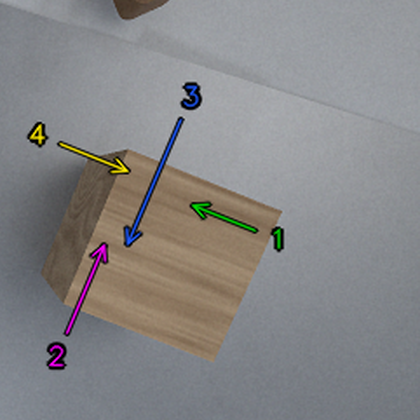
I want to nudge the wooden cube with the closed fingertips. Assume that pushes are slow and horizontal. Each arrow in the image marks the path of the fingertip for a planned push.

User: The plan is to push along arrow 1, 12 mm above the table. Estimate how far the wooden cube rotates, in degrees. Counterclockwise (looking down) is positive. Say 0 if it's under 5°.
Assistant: 17
